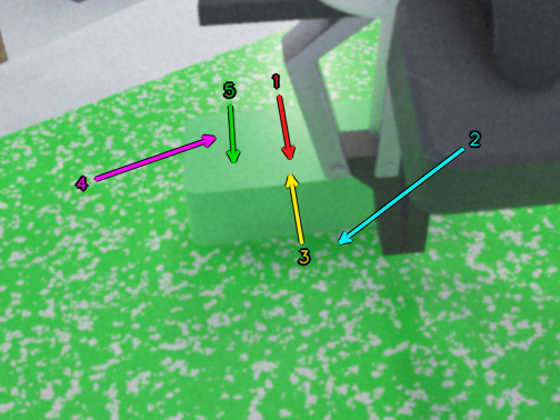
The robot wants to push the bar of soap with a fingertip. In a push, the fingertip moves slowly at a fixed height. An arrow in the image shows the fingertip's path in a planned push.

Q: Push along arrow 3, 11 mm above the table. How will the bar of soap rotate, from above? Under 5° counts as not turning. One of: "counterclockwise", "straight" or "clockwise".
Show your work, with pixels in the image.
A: The push goes from (301, 242) to (290, 176).
In the image, it goes mostly up.
The center of mass is at (292, 167).
The push's line passes through the center of mass.
Pushing up, through the center of mass, slides it with almost no turn.
Answer: straight
